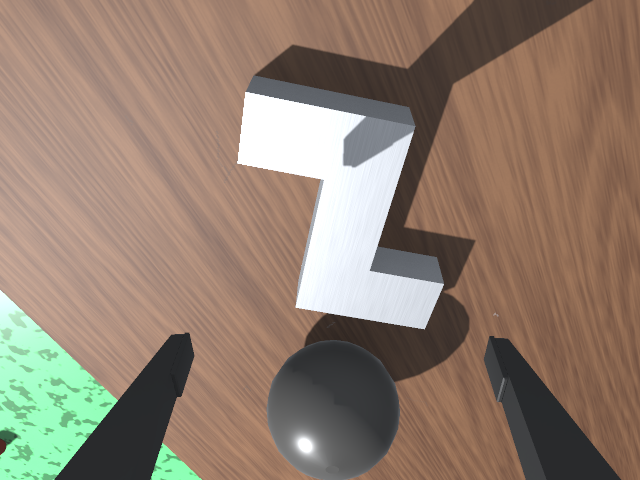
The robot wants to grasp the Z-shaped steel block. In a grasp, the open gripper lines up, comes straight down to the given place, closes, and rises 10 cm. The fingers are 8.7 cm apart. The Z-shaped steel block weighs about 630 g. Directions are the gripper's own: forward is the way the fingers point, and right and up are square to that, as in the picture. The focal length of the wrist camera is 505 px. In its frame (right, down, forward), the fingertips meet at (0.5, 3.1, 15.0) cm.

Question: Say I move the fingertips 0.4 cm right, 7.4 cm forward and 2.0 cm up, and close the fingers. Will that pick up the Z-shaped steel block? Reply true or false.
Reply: true

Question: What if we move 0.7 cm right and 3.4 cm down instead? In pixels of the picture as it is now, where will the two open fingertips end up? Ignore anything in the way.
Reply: (229, 415) and (491, 420)

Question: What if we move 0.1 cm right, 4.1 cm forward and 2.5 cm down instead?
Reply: (231, 313) and (453, 316)

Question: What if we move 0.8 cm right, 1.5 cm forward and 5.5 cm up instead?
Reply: (203, 153) and (540, 153)

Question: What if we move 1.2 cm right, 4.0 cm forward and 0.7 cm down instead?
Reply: (252, 278) and (489, 280)
